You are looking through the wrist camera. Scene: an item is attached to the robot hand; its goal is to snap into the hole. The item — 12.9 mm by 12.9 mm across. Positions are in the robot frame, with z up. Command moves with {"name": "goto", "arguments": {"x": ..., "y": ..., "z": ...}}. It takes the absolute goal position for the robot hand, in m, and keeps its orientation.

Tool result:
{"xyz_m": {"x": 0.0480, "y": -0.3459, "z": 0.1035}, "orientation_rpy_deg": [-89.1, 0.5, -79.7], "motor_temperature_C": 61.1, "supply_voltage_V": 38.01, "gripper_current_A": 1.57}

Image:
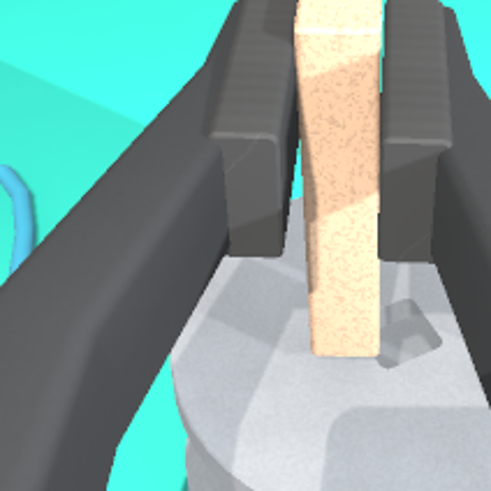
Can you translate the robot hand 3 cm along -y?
{"name": "goto", "arguments": {"x": 0.0480, "y": -0.3759, "z": 0.1035}}
